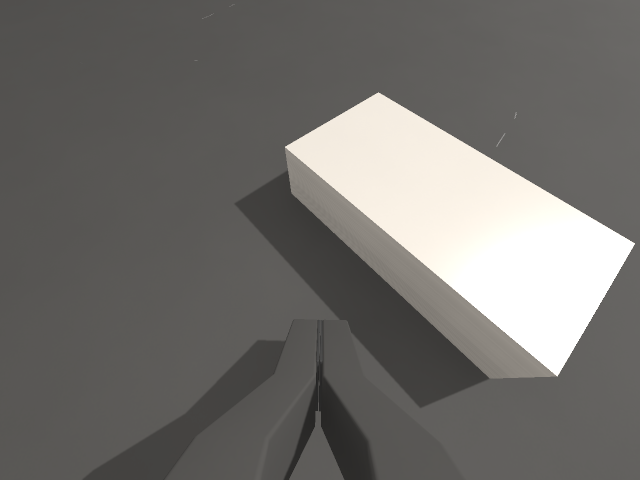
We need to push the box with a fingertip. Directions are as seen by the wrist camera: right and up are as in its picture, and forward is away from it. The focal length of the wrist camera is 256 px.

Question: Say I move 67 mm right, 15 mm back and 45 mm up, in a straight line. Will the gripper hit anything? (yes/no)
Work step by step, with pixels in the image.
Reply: Path of the gripper's tip: [319, 340] to [538, 212]
Height above the table: 12 mm to 47 mm
After 34 mm, a finger hits the box at [432, 271].
Answer: yes
